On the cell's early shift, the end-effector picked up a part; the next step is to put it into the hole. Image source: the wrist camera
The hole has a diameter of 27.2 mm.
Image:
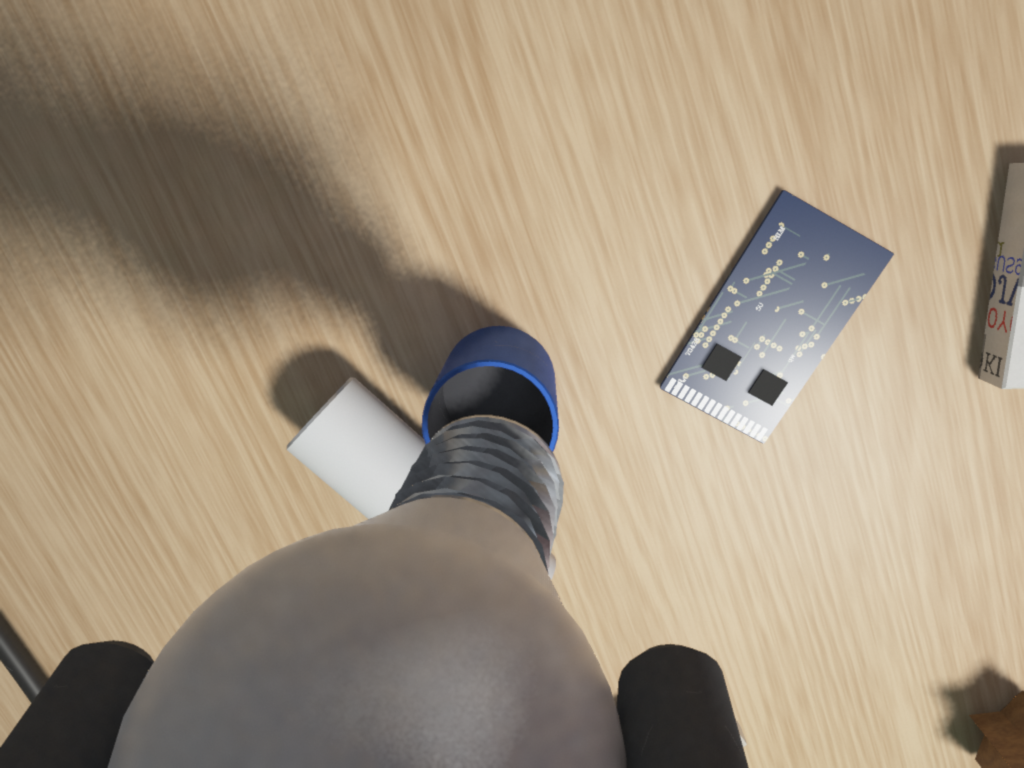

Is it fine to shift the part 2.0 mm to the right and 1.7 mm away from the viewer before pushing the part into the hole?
Not yet. That move goes the wrong way. Swing the part's tail end 6.4 deg to the right and 9.4 deg toward the viewer, pivoting on its leading end. Move the part 2.0 mm to the left and 1.7 mm away from the viewer. Then slide it straight in.

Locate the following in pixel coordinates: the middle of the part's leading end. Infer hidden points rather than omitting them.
(491, 477)

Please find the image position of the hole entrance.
(490, 426)

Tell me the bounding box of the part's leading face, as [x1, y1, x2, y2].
[426, 417, 558, 533]

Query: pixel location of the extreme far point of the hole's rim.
(480, 483)

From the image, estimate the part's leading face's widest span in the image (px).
135 px

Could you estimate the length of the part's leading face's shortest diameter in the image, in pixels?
113 px

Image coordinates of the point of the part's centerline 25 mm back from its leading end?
(456, 571)

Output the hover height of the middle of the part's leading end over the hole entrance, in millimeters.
29.8 mm

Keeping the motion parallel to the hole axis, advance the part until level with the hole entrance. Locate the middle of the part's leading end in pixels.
(500, 420)
